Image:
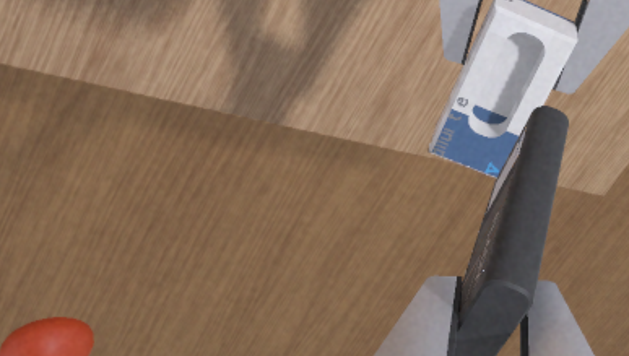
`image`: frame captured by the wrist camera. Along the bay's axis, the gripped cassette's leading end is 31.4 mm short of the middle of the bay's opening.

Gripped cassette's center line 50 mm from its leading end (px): (483, 328)

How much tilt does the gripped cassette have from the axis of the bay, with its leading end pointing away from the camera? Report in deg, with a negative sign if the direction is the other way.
-9
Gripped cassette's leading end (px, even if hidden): (530, 154)
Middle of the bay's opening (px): (505, 87)

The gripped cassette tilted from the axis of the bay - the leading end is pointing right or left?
Right
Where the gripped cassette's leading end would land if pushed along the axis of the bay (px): (532, 96)

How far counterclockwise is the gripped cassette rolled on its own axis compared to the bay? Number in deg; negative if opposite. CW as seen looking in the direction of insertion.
2

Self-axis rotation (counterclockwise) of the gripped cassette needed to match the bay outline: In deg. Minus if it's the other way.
-2
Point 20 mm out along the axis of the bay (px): (501, 120)
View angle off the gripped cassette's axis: 43°

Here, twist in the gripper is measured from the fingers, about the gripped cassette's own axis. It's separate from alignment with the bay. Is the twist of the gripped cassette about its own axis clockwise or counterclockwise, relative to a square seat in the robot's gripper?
Clockwise

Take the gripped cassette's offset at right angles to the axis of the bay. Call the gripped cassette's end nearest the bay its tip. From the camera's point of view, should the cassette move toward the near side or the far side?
Toward the near side.

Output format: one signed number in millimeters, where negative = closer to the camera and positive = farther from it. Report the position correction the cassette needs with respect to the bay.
-2.6
